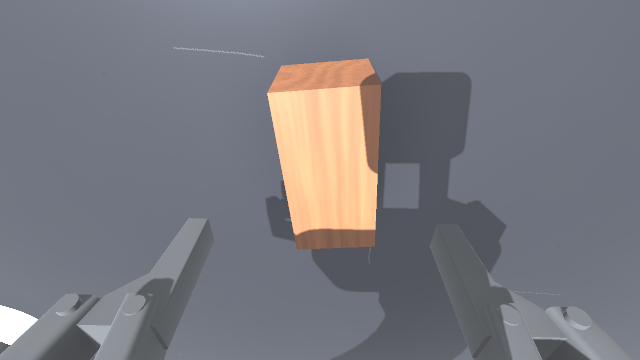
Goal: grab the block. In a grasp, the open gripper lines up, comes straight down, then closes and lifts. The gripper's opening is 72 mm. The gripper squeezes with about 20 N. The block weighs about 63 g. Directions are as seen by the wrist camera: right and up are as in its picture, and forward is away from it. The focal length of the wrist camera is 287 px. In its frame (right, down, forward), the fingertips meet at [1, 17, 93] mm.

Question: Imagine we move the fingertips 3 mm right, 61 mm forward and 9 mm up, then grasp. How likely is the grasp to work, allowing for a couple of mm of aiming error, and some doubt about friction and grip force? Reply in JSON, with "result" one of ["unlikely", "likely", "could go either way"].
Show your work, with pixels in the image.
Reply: Open fingertips: [260, 193] and [393, 196]
Their height above the table: 9 mm
Way in: clear.
The fingers overlap it by 27 mm from their tips.
Width at the pads: 37 mm
Once gripped, the pads press on it head-on.
Weight: about 63 g
Center of mass: [330, 160], 27 mm horizontally from the middle of where it's gripped
The pads can hold that.
Answer: {"result": "likely"}

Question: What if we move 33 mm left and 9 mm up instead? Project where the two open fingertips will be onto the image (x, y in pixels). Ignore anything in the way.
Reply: [110, 204] and [331, 208]

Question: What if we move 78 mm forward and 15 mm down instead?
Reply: [261, 233] and [381, 236]
